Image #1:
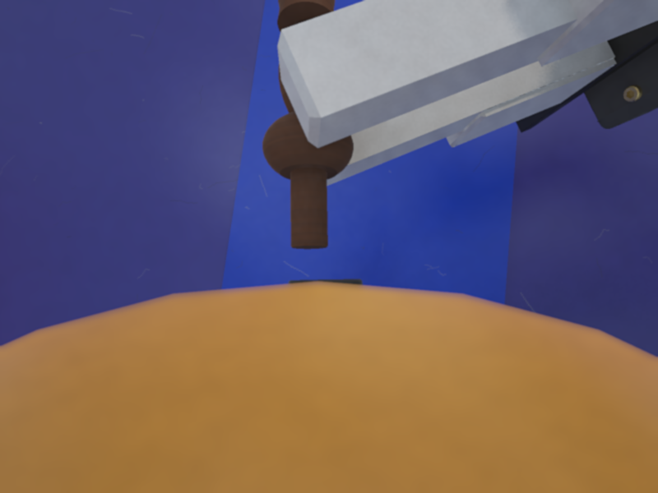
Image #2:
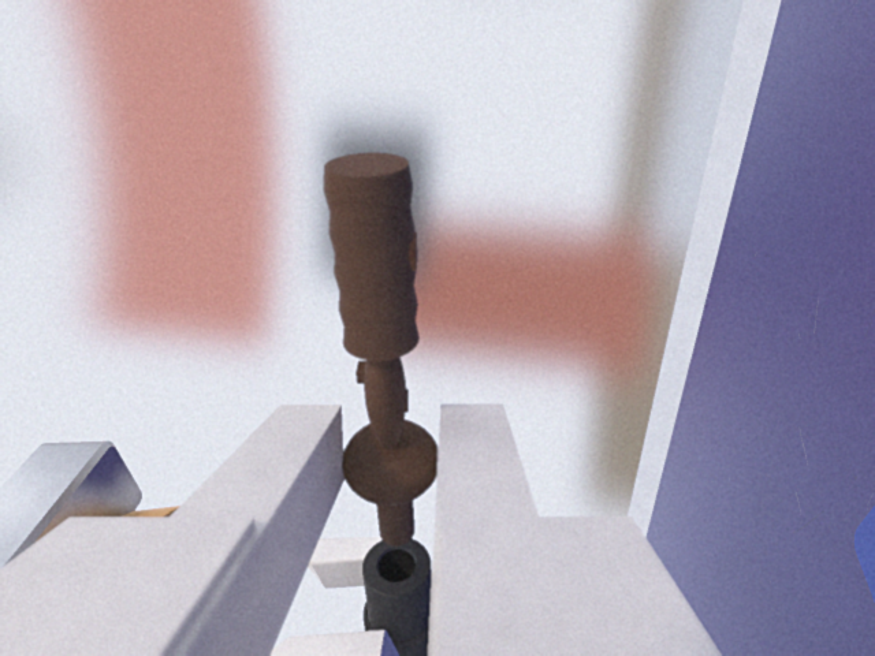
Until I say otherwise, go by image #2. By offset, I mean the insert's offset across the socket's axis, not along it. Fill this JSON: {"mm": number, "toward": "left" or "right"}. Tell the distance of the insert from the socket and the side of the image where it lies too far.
{"mm": 0.8, "toward": "right"}
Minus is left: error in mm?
0.8 mm
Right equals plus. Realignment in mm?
-0.8 mm
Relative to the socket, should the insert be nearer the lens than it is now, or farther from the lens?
Nearer
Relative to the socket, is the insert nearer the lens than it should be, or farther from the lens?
Farther
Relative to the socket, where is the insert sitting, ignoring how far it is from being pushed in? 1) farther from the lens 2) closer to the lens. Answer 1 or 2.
1
